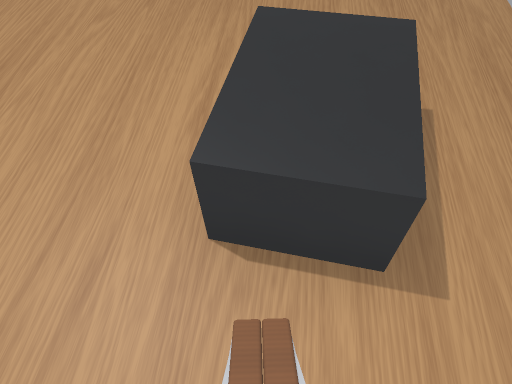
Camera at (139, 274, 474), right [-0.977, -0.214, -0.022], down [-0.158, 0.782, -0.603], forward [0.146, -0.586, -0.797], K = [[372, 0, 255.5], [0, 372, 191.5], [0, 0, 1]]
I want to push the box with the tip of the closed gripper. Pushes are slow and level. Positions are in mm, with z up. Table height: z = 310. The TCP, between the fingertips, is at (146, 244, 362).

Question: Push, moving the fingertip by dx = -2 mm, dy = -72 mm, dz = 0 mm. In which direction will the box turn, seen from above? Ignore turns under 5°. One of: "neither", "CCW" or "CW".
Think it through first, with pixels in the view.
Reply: The push goes from (262, 341) to (303, 159).
In the view, it goes mostly up.
The center of mass is at (315, 126). Projected to the push's height, it's at (319, 91).
The push's line passes through the center of mass.
Pushing up, through the center of mass, slides it with almost no turn.
Answer: neither

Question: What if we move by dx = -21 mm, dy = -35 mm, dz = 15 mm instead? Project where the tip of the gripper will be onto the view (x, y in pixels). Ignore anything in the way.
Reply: (354, 224)

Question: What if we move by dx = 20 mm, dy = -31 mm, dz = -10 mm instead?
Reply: (225, 250)

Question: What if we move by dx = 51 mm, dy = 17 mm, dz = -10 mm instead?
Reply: (88, 370)

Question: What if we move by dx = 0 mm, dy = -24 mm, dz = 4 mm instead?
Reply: (277, 261)

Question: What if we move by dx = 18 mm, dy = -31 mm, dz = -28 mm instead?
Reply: (235, 273)
